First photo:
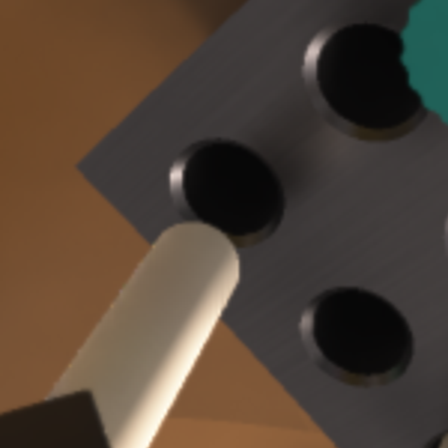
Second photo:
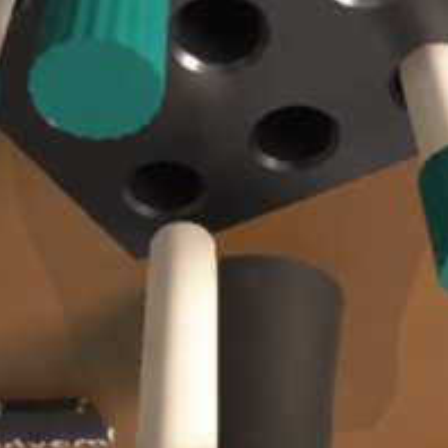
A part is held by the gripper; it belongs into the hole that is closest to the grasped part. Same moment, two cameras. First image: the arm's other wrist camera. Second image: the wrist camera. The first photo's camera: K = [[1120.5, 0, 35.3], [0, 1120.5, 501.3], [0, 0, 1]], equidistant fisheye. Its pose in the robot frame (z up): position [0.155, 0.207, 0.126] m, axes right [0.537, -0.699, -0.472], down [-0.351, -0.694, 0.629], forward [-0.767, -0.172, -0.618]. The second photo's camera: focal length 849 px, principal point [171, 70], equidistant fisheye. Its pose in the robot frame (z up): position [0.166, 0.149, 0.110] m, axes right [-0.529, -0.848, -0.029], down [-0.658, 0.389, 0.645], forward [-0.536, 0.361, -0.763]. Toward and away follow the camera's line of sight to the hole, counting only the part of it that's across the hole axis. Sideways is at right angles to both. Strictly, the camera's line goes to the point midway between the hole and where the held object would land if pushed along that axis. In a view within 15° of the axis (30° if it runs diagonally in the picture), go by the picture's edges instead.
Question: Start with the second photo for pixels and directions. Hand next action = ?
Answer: Swing the part's back end 5° away from the viewer, pivoting on its tip. Move the part 2.5 mm to the left. Then push it straight in.
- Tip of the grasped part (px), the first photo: [199, 258]
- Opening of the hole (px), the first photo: [226, 194]
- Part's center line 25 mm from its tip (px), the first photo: [101, 414]
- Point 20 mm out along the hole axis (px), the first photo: [143, 296]
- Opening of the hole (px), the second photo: [165, 191]
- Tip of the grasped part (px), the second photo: [182, 242]
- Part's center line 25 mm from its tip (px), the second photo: [177, 409]
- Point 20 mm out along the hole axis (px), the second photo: [159, 316]
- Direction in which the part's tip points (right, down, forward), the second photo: [0.03, -0.58, 0.82]
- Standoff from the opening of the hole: 8.5 mm
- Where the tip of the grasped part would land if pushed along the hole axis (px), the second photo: [184, 192]
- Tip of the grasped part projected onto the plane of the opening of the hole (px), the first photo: [230, 217]
